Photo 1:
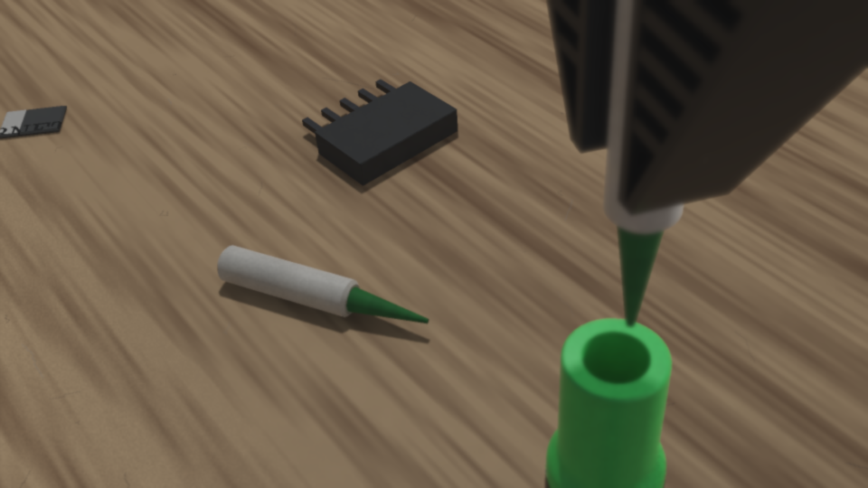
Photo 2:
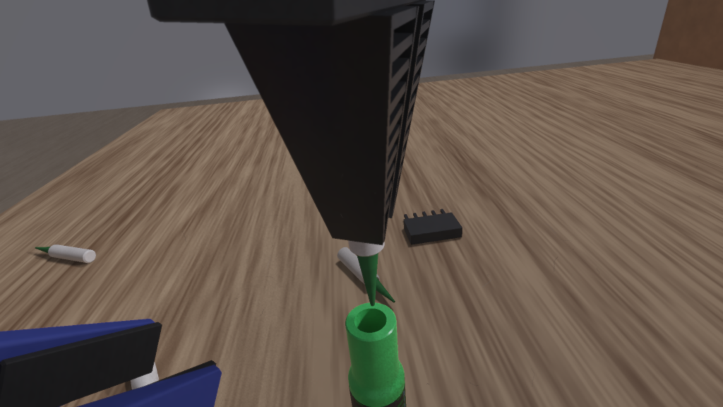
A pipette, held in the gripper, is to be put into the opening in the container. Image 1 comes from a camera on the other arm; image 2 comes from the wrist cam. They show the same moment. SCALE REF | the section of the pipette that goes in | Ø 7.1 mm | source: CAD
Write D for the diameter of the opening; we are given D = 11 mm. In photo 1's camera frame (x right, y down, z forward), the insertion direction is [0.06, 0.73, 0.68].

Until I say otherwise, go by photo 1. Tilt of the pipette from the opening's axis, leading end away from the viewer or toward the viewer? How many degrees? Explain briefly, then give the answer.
Leading end at (630, 324)
20 mm back along its center line: (640, 226)
If it were straight, that would be at (641, 226)
The difference has a component of 0.1 px toward the viewer
At about 4.77 px/mm, that's 0.1 / 4.77 = 0.0 mm
Its rear end leans asin(0.0 / 20) = 0° that way
Answer: 0°
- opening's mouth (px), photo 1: (616, 357)
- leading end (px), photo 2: (372, 304)
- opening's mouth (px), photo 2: (370, 320)
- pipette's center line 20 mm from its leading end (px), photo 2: (367, 255)
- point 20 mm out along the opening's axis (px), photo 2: (365, 273)
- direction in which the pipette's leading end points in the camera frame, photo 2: [0.09, 0.88, 0.47]
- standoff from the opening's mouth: 7.9 mm
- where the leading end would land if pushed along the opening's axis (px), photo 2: (374, 322)
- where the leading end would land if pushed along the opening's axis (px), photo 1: (626, 357)
